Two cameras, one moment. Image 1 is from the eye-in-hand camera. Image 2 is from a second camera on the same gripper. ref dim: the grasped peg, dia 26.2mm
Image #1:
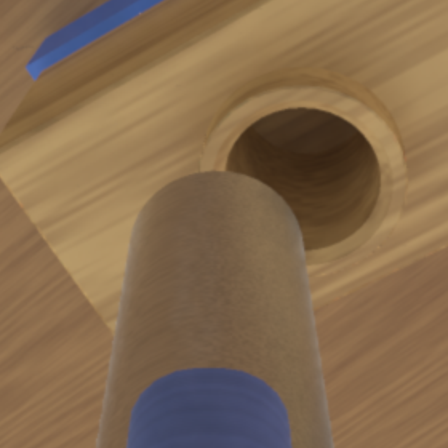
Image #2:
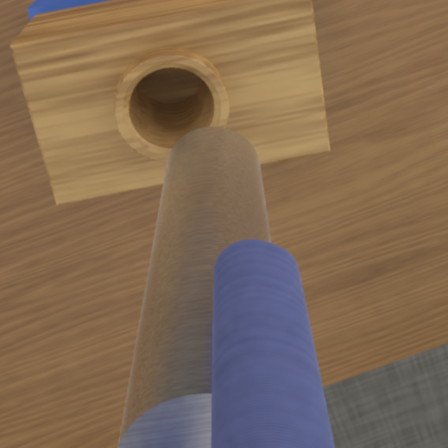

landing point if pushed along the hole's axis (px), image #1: (230, 170)
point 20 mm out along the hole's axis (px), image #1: (299, 236)
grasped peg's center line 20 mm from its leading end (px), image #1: (215, 314)
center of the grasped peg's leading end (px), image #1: (216, 251)
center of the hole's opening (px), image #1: (301, 185)

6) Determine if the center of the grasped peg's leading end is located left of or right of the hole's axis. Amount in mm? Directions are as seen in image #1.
12.5 mm left

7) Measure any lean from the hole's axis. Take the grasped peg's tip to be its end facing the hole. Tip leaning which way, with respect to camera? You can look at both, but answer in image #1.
Away from the camera.

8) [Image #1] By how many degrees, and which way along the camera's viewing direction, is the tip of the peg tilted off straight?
3° away from the camera

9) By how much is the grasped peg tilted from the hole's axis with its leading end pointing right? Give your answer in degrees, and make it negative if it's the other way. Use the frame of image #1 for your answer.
-4

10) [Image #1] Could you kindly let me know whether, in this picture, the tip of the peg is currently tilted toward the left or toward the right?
The tip is tilted toward the left.
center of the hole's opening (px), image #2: (172, 110)

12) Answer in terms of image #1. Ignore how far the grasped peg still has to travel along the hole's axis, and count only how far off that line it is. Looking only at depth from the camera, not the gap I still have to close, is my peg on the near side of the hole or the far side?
It's on the near side.

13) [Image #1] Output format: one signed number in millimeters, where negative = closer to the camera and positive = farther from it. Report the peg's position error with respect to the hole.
-1.4
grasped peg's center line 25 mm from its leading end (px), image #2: (212, 214)
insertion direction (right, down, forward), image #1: [0.08, -0.38, 0.92]
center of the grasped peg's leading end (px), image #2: (213, 170)
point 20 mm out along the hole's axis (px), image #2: (173, 134)
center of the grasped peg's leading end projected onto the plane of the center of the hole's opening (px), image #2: (205, 129)

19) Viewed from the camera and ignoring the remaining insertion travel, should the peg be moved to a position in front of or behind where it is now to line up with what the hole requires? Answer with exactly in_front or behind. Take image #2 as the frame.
in_front

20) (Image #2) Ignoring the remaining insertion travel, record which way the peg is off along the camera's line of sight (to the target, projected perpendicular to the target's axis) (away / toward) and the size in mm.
Away, 8.0 mm
